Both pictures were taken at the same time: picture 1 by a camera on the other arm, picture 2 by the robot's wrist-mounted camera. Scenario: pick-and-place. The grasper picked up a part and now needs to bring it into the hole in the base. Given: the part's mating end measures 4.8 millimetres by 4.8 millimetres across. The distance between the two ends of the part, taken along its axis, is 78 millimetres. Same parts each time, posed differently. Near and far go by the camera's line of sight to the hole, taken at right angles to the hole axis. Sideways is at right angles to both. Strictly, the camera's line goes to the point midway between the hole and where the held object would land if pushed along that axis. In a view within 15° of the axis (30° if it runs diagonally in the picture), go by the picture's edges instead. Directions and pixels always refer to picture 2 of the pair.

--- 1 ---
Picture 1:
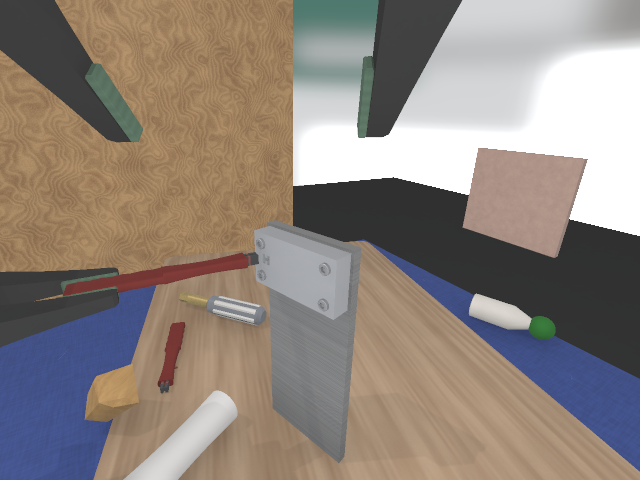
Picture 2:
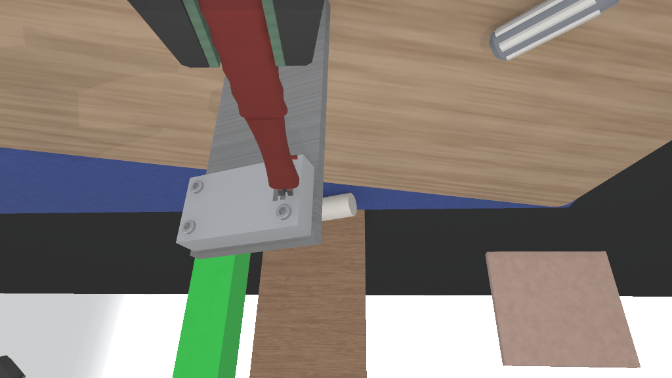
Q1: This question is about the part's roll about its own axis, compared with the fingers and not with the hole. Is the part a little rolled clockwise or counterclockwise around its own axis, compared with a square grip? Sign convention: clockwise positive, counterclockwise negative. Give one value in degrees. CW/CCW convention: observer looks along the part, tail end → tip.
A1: 0
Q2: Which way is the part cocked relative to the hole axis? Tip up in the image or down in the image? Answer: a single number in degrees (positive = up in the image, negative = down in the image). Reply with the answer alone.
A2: -14
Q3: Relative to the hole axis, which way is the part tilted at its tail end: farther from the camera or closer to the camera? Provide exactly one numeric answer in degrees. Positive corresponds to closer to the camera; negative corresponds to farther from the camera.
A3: 15
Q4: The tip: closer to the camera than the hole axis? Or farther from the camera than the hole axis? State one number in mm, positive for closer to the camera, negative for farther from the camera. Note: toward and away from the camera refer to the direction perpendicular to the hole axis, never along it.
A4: 3
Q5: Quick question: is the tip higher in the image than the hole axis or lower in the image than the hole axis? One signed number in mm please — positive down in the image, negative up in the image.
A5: -3
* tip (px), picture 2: [286, 190]
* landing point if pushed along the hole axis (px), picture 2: [289, 192]
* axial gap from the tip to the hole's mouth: 2 mm

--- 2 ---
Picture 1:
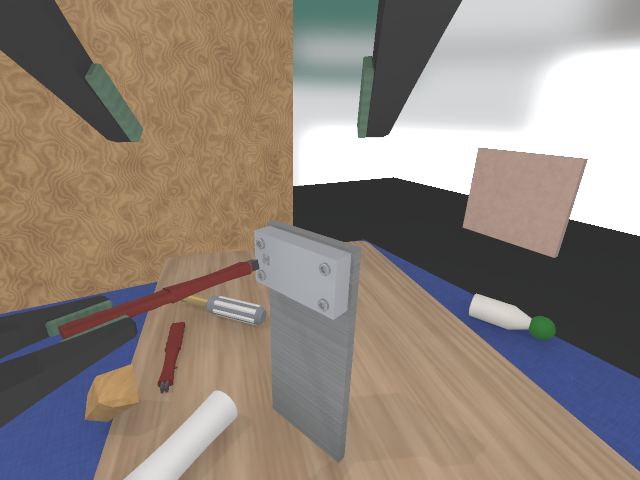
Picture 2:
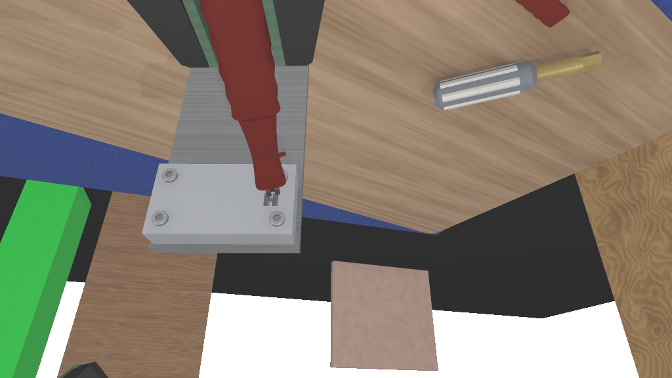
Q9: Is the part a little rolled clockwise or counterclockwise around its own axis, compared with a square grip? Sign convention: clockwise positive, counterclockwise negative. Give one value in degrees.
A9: -16
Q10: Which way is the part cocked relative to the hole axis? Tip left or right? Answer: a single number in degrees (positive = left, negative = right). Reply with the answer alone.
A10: 2
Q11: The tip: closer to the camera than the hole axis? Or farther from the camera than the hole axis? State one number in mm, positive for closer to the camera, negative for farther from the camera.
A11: -1
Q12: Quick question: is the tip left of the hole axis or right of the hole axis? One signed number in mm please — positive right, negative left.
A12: 1
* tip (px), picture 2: [272, 190]
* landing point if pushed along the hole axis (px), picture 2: [274, 197]
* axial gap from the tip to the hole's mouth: 5 mm

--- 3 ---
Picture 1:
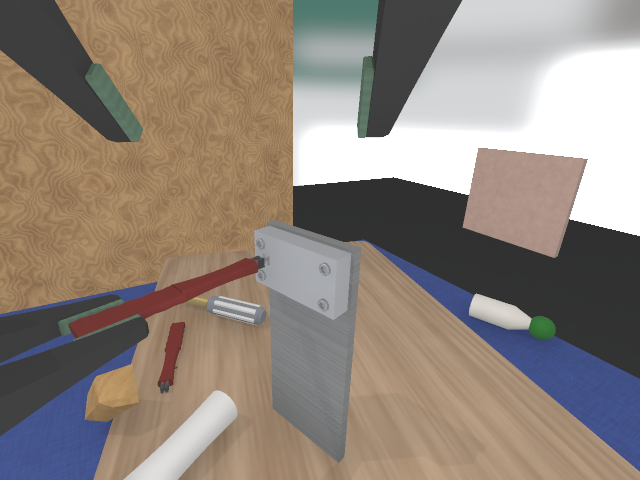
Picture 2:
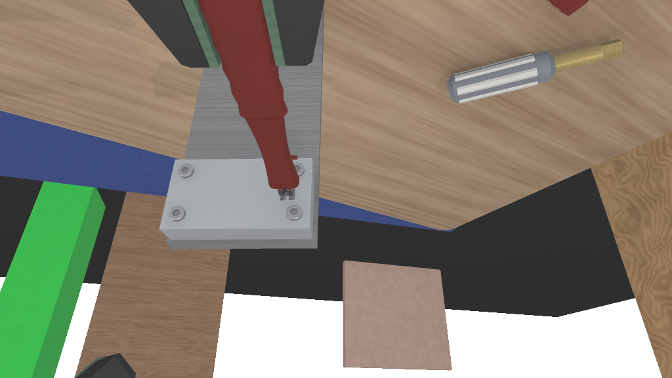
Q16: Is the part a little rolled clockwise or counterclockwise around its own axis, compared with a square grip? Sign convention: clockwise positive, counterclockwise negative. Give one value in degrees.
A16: 0
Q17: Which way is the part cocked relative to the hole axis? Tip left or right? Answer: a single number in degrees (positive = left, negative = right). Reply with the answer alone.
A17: 0
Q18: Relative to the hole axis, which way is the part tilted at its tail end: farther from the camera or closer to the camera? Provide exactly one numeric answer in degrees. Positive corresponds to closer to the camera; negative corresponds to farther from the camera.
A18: 0
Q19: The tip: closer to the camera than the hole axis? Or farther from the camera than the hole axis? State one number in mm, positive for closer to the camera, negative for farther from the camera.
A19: 0
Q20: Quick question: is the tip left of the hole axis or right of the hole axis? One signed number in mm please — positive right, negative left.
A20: 0
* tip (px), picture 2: [286, 190]
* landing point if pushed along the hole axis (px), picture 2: [287, 193]
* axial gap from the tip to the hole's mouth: 3 mm
